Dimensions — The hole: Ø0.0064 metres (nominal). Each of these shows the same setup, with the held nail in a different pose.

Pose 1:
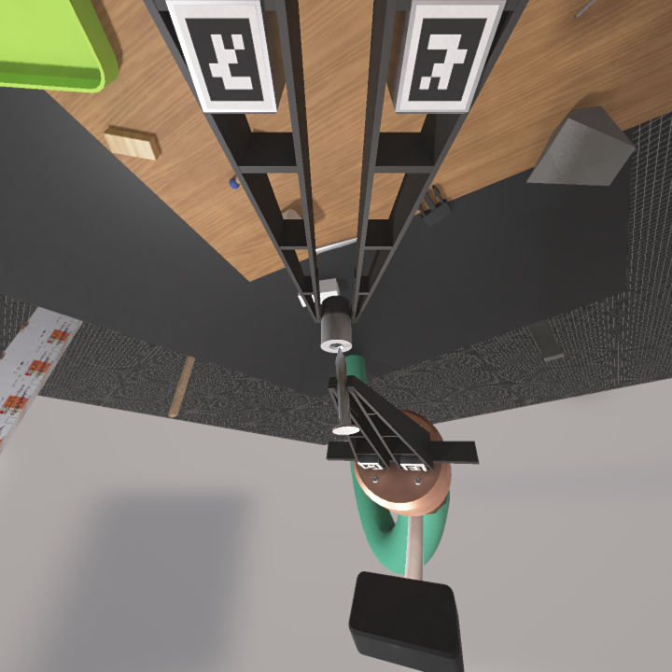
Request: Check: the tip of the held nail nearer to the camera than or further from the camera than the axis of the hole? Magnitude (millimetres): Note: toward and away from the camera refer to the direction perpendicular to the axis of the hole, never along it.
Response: Further, 1.2 mm
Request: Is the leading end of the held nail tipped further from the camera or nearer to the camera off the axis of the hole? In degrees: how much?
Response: Further, 8°
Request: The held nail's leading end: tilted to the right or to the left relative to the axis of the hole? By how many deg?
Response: Left, 3°
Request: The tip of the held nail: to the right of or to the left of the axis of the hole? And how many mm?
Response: Right, 1.9 mm
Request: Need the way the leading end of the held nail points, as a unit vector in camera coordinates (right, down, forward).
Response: [-0.05, -0.81, 0.58]

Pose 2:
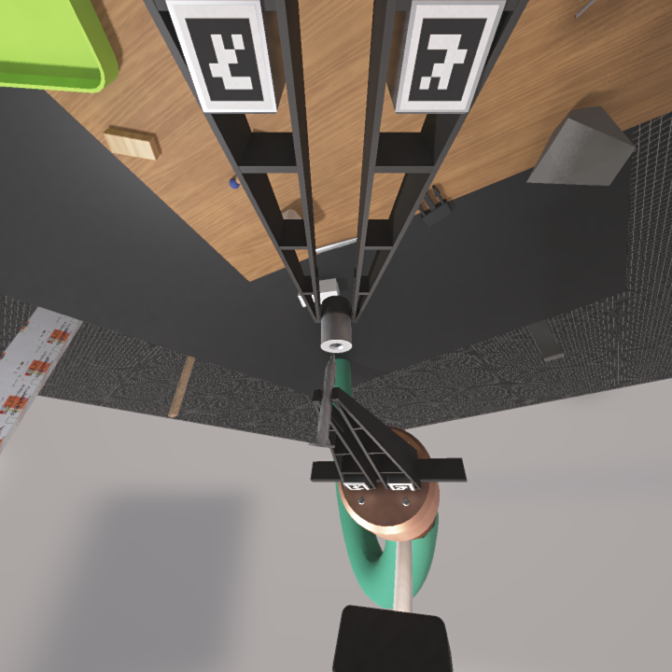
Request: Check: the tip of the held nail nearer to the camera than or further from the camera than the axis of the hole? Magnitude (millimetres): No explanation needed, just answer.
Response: Nearer, 5.7 mm
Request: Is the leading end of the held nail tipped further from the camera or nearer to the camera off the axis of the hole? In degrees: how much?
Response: Nearer, 7°
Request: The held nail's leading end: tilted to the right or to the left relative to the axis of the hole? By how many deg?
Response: Right, 7°
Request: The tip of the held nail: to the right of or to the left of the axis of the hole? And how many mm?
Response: Left, 1.8 mm
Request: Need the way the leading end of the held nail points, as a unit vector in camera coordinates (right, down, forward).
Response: [0.12, -0.93, 0.35]

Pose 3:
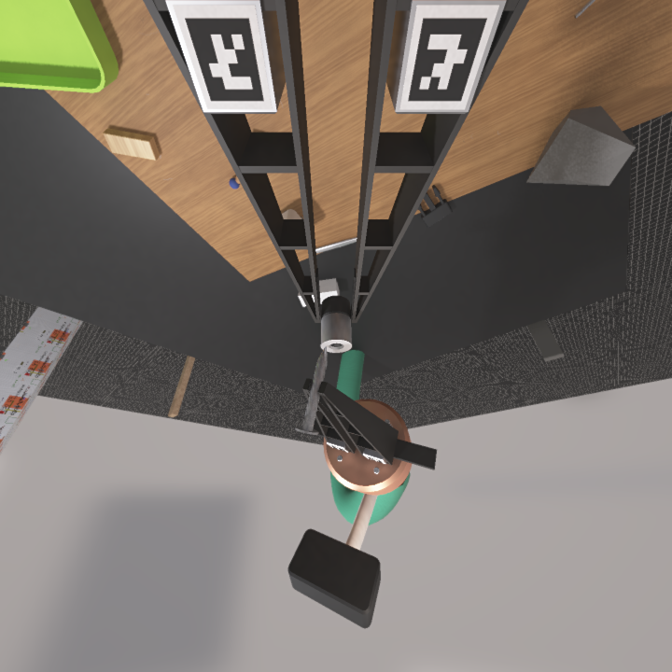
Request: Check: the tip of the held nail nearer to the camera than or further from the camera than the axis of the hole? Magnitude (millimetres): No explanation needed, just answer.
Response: Nearer, 0.4 mm
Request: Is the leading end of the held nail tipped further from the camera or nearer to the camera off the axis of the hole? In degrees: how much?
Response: Nearer, 15°
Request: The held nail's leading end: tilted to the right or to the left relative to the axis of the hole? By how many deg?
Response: Right, 12°
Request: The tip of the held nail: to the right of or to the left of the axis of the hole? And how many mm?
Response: Left, 6.0 mm
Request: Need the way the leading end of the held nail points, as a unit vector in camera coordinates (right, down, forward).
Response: [0.21, -0.95, 0.21]

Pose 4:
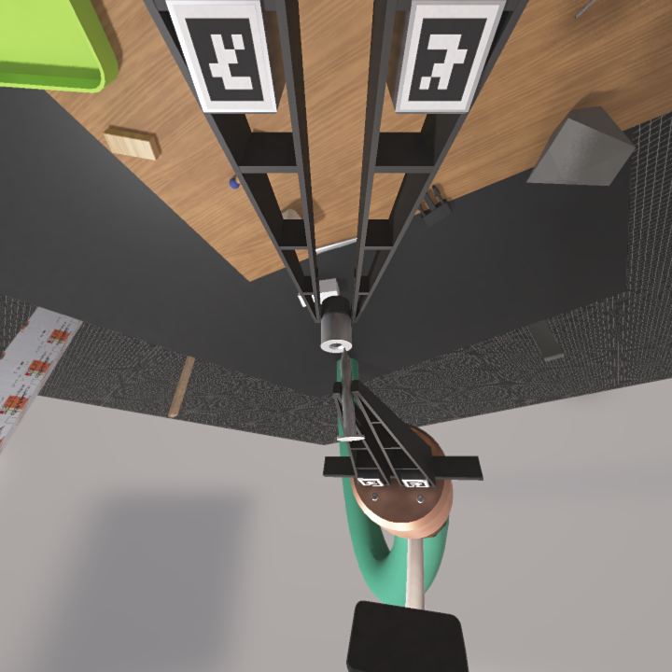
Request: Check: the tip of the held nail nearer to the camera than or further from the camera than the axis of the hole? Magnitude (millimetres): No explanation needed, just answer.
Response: Nearer, 5.0 mm
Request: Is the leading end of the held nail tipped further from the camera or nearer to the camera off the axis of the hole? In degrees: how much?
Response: Further, 2°
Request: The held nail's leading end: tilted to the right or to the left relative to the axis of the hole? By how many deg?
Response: Left, 2°
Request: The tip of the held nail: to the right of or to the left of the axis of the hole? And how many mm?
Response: Right, 4.4 mm
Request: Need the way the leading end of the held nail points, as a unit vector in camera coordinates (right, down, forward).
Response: [-0.05, -0.87, 0.49]

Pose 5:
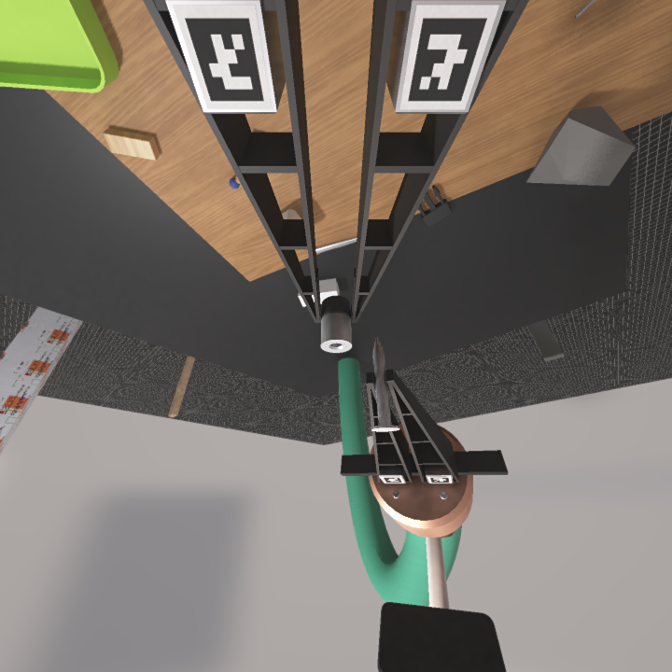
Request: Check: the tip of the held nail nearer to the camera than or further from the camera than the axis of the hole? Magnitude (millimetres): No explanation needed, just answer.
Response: Nearer, 9.4 mm
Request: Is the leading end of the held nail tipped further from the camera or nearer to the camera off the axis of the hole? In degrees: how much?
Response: 0°
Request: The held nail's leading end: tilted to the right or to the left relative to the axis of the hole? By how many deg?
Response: 0°
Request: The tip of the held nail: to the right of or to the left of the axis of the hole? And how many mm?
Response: Right, 22.1 mm
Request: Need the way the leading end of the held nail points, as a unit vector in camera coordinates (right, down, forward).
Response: [-0.01, -0.89, 0.46]

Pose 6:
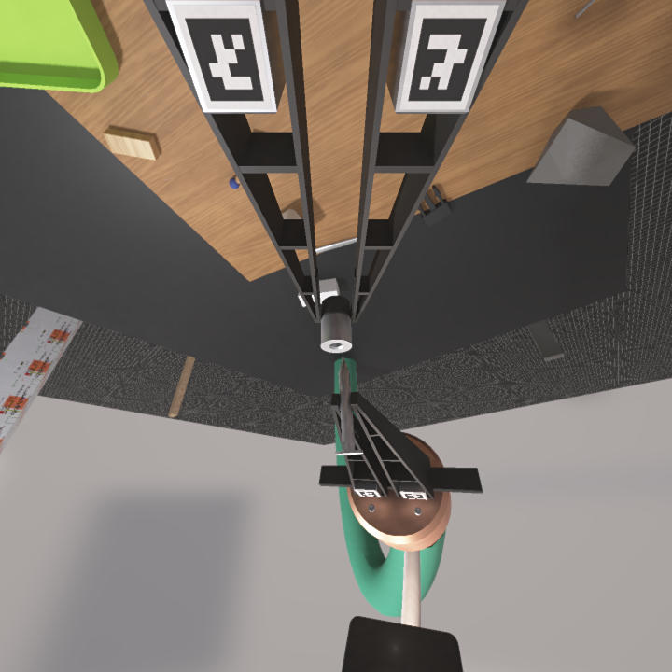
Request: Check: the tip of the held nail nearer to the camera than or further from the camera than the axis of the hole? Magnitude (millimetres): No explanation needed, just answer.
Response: Nearer, 6.5 mm
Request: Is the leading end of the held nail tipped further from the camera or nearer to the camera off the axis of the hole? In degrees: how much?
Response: Further, 1°
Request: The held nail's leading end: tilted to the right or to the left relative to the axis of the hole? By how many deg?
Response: Left, 2°
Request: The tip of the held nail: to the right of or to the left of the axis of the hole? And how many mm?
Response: Right, 3.5 mm
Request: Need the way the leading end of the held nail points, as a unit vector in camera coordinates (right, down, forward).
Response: [-0.04, -0.88, 0.47]

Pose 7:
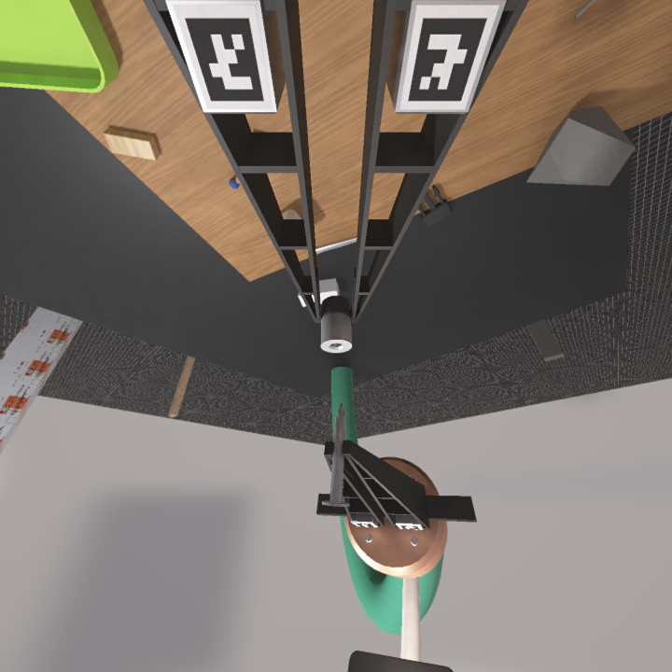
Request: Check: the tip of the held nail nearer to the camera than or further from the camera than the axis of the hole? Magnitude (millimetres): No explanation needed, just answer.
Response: Further, 7.7 mm
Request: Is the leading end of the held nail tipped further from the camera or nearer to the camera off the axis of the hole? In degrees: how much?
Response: Further, 1°
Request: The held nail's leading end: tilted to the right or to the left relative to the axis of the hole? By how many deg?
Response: Right, 4°
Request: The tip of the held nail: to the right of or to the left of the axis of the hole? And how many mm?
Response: Right, 2.2 mm
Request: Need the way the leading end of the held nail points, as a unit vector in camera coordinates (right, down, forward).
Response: [0.07, -0.88, 0.48]

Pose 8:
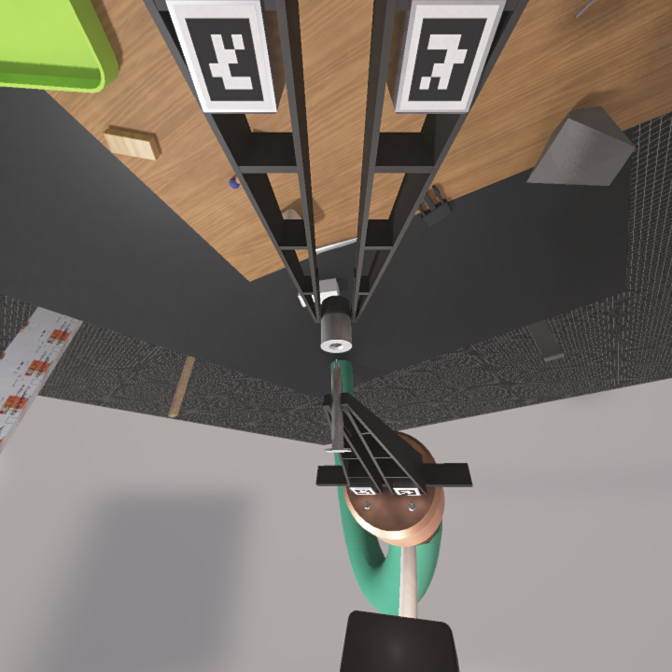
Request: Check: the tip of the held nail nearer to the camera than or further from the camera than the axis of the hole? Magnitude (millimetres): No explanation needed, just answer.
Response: 0.0 mm
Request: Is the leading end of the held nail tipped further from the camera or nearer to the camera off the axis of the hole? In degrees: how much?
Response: 0°
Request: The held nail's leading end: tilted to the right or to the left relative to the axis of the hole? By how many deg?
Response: 0°
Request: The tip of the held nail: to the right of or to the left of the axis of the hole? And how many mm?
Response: 0.0 mm
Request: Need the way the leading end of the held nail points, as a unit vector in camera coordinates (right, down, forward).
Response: [-0.01, -0.89, 0.46]
